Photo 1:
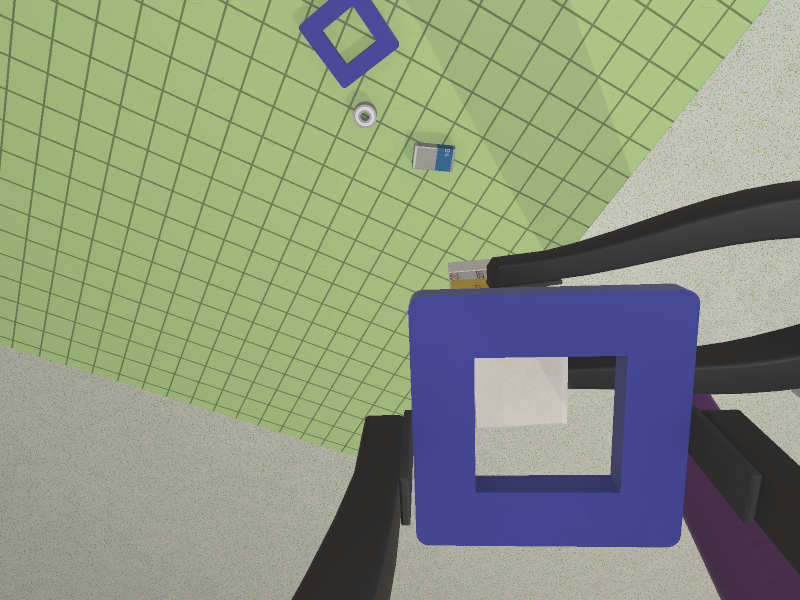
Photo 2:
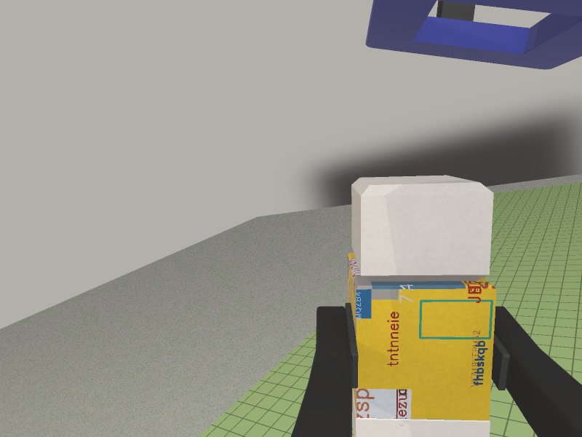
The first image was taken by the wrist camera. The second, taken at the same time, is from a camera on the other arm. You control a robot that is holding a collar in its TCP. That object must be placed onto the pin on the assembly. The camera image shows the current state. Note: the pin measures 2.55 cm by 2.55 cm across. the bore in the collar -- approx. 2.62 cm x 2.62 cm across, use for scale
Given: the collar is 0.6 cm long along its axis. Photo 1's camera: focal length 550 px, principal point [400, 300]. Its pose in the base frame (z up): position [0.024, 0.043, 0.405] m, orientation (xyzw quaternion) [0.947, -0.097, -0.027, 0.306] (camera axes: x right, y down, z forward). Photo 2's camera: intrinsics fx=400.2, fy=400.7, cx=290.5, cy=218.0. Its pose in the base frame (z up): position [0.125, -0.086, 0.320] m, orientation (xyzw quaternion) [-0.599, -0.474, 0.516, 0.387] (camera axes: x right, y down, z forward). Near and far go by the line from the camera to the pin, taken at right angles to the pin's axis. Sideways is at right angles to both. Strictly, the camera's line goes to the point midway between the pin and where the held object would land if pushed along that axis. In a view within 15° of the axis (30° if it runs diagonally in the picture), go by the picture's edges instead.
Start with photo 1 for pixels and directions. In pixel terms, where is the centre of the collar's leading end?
[542, 412]
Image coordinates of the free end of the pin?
[517, 389]
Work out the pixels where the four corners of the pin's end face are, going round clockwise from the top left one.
[472, 355], [562, 348], [561, 422], [476, 427]
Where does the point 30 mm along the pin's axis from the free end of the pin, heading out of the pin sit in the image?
[541, 471]
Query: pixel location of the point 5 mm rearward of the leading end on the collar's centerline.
[547, 424]
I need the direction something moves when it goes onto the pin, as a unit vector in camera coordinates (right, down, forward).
[0.04, -0.40, 0.92]
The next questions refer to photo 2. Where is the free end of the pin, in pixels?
[412, 179]
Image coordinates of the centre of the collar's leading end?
[485, 31]
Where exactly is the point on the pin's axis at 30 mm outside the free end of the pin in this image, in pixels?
[414, 39]
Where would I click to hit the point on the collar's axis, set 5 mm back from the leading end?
[491, 5]
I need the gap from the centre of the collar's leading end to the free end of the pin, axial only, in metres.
0.031
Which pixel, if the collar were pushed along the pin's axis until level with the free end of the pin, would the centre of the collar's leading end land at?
[479, 177]
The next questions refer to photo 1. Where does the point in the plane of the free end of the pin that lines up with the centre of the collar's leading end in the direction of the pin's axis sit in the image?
[516, 337]
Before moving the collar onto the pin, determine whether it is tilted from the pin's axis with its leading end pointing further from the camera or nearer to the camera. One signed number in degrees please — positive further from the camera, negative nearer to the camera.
10
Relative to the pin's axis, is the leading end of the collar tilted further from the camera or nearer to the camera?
further
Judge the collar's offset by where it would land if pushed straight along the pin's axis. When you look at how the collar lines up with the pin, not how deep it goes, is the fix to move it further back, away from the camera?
Yes
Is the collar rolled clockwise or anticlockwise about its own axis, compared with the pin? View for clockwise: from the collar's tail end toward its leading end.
clockwise
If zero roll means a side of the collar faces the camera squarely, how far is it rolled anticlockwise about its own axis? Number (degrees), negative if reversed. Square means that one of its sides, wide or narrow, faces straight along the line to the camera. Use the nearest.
-23
